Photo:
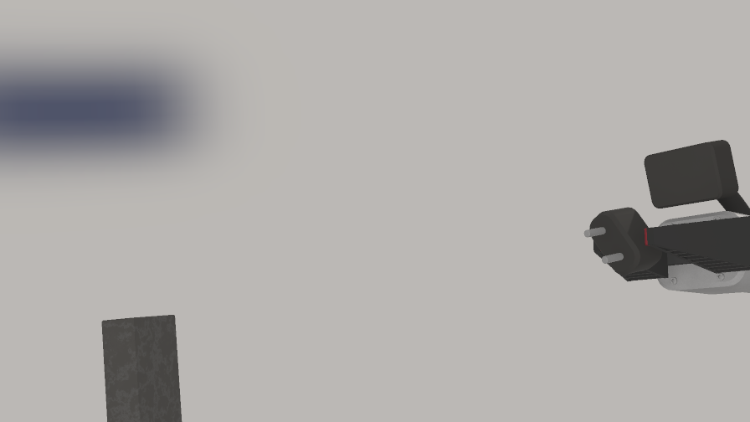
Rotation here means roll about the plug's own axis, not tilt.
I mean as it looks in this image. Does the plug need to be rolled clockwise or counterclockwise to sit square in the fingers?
Clockwise
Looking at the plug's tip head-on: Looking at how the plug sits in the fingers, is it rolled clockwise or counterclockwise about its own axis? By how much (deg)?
Counterclockwise, 28.9 deg
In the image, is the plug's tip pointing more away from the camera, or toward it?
Toward
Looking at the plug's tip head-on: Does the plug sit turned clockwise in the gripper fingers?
No
